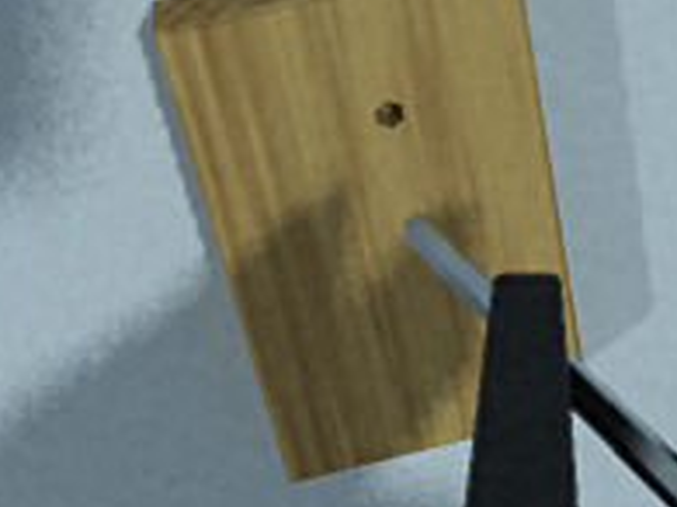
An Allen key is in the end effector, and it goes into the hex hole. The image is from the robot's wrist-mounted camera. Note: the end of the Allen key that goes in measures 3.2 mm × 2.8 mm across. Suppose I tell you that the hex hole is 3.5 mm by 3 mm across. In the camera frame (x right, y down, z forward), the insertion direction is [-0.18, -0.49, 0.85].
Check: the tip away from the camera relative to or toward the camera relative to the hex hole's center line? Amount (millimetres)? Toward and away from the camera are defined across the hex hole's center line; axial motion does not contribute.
0 mm
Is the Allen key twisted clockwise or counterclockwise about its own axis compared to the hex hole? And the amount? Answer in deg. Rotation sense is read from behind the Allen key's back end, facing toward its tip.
Unclear from this view: somewhere between 21° clockwise and 10° counterclockwise. A closer look or another angle would help.
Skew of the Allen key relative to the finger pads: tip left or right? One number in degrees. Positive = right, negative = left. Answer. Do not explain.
-24
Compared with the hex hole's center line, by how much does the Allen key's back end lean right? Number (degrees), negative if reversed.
15
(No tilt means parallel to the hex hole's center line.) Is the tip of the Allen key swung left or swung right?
It's swung left.
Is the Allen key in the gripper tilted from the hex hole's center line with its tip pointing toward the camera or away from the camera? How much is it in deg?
Away, 3°
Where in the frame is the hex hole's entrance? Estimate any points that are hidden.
(389, 114)
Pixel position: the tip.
(415, 227)
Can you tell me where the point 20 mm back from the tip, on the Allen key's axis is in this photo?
(503, 313)
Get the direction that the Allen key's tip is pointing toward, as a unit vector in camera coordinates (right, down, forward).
[-0.41, -0.36, 0.84]
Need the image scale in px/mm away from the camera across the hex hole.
8.1
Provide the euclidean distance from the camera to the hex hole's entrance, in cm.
16.8 cm
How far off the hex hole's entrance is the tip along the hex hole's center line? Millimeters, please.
24 mm
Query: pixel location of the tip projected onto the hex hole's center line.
(422, 223)
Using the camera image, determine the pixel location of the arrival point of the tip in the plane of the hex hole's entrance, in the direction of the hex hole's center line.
(384, 118)
